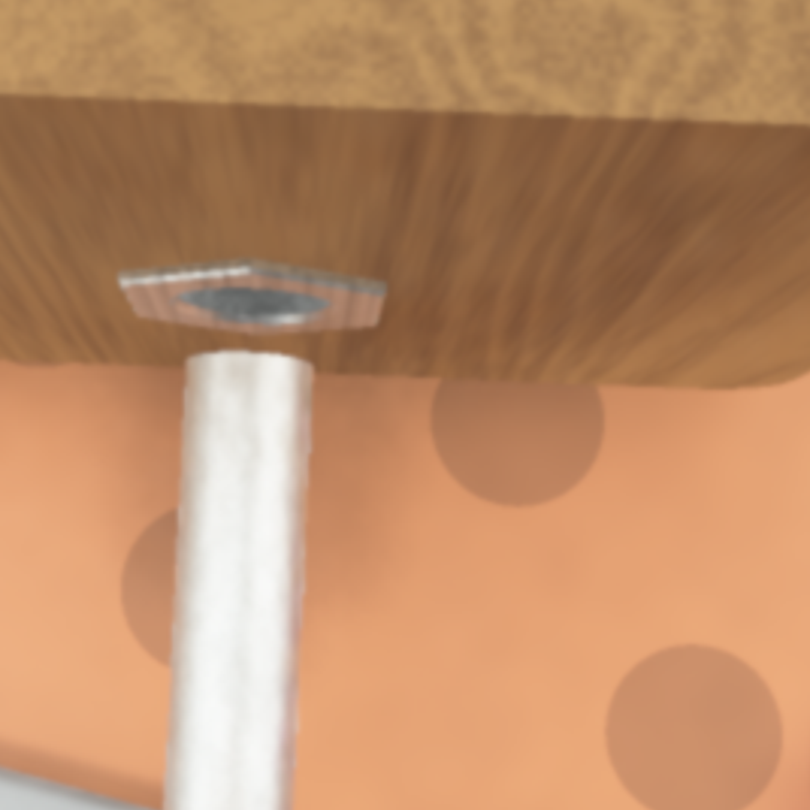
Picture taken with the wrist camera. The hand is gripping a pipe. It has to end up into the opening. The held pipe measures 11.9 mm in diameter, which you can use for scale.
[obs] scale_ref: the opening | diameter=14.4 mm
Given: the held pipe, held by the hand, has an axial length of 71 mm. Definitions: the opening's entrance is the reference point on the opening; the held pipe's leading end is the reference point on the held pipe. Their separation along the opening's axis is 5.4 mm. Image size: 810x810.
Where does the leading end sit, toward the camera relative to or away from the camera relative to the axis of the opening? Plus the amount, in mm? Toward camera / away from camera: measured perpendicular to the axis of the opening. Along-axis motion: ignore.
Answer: Away, 0.3 mm

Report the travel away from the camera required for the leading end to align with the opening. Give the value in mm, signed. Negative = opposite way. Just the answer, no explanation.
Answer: -0.3
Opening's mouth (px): (253, 306)
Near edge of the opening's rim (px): (254, 289)
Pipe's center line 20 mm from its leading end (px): (239, 577)
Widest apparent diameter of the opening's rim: 152 px
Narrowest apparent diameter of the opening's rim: 32 px
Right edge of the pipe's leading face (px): (312, 367)
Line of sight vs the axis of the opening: 78°
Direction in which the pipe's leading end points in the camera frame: [0.04, -0.99, 0.09]
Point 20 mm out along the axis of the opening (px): (244, 519)
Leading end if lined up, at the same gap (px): (251, 364)
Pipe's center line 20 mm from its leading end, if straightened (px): (239, 577)
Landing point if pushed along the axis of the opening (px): (252, 307)
